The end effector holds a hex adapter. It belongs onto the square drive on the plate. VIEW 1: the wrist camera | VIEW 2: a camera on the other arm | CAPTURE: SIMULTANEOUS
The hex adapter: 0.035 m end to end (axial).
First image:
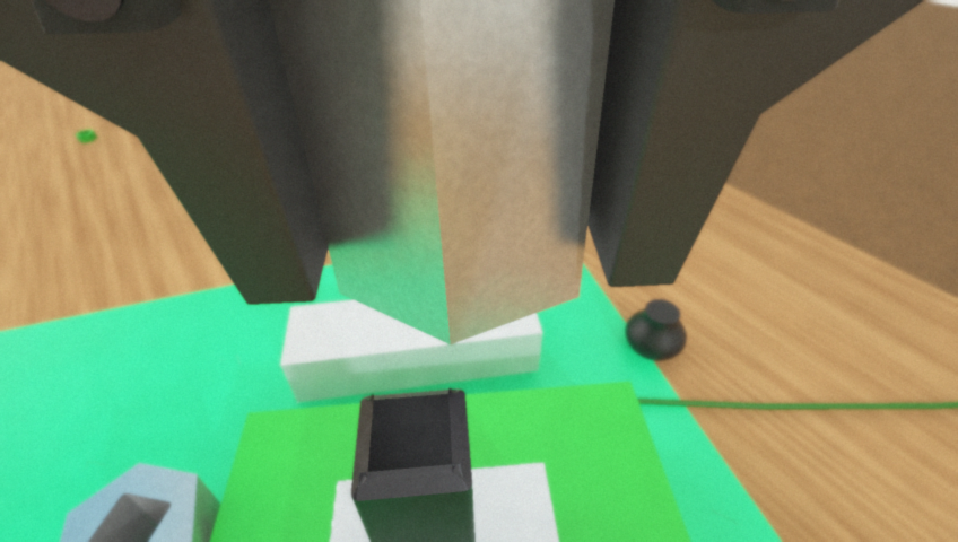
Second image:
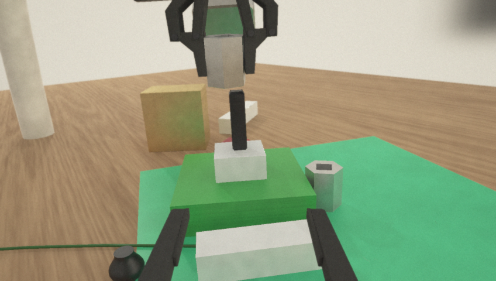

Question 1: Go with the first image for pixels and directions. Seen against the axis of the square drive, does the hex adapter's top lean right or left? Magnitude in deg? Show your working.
Leading end at x=463, y=257
20 mm back along its center line: x=454, y=96
If it were straight, that would be at x=455, y=102
The difference has a component of 0.1 px left
At about 9.95 px/mm, that's 0.1 / 9.95 = 0.0 mm
Its top leans asin(0.0 / 20) = 0° that way
Final answer: 0°
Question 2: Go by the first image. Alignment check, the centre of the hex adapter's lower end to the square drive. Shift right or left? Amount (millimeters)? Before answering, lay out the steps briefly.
Leading end at x=463, y=257, square drive at x=410, y=430
Gap along the axis ≈ 9.0 mm
Pushed straight on, it lands at x=465, y=307
Its miss has a component of 66.6 px right
Scale that way ≈ 8.13 px/mm
Offset = 66.6 / 8.13 = 8.2 mm
Final answer: Left, 8.2 mm
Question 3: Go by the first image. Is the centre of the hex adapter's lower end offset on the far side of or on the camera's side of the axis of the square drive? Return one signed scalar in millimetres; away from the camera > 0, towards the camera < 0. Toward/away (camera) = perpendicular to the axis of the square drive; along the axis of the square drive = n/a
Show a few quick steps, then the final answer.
The first image: leading end at x=463, y=257, square drive at x=410, y=430
The second image: leading end at x=227, y=83, square drive at x=236, y=90
Let g be the gap along the axis, d the offset away from the first image's camera, and s the offset to the right in the first image
s ≈ 8.2 mm
In the first image it looks 18.7 mm out along the axis: 0.53 g + 0.84 d - 0.11 s = 18.7
In the second image it looks 5.6 mm out along the axis: 0.98 g - 0.18 d - 0.01 s = 5.6
Solving: g = 9.0 mm, d = 17.6 mm
Final answer: 17.6
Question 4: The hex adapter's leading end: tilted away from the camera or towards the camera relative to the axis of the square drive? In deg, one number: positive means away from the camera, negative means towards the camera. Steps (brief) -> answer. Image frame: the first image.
If it were straight, the hex adapter would be seen about 50° from end-on
It's seen about 55° from end-on
Its top leans 55 - 50 = 5° away from the camera, so its leading end points towards the camera
Final answer: -5
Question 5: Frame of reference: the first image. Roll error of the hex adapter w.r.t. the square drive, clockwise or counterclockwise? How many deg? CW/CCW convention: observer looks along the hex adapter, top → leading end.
Counterclockwise, 22°
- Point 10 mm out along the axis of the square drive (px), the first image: x=399, y=374
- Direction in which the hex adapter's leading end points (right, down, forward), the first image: [0.03, 0.80, 0.60]
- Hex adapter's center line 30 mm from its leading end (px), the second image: x=224, y=43
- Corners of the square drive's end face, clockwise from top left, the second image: x=229, y=89, x=242, y=89, x=243, y=91, x=230, y=92
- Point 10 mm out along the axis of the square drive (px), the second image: x=235, y=78
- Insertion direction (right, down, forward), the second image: [0.05, 0.95, 0.32]
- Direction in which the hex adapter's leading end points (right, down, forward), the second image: [0.04, 0.91, 0.40]
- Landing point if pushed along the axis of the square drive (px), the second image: x=227, y=95
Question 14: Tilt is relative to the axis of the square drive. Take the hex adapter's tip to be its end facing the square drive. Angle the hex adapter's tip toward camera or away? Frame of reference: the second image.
toward
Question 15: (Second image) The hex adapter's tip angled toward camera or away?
away
